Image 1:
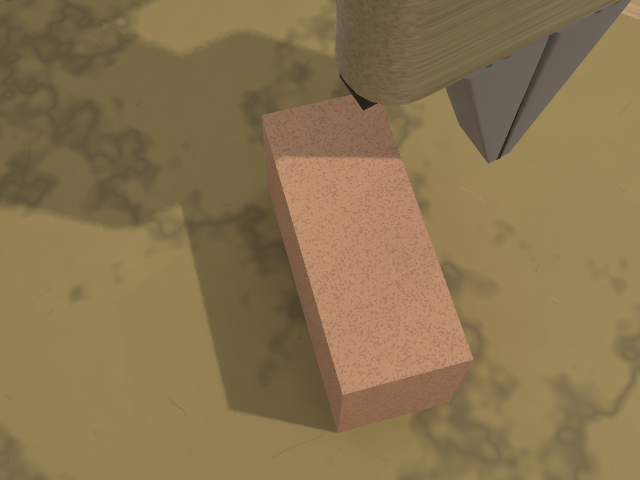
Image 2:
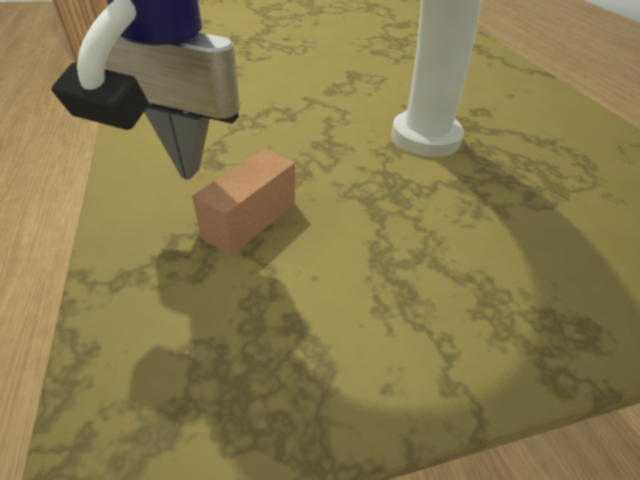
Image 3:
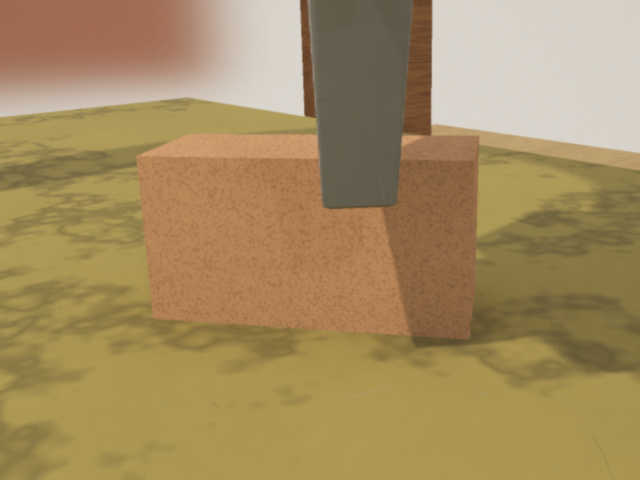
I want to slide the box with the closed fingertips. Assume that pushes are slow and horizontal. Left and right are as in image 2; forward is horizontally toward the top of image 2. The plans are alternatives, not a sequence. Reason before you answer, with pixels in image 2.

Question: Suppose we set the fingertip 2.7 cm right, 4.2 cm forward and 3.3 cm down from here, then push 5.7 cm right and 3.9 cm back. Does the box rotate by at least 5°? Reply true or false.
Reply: Center of mass: (248, 199)
Path: (230, 178) to (281, 203)
Looking along the push, its line passes 2.7 cm left of the center of mass.
Pushing on the left turns it clockwise.
Answer: true

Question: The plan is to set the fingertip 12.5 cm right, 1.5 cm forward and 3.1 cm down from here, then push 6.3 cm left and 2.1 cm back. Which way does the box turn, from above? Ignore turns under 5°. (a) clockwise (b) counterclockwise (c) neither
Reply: Center of mass: (248, 199)
Path: (322, 196) to (258, 207)
The line of the push goes through the center of mass.
The fingertip meets that side 52° from head-on, so it slides along it, and the force ends up right of the center of mass.
That turns it counterclockwise.
Answer: b
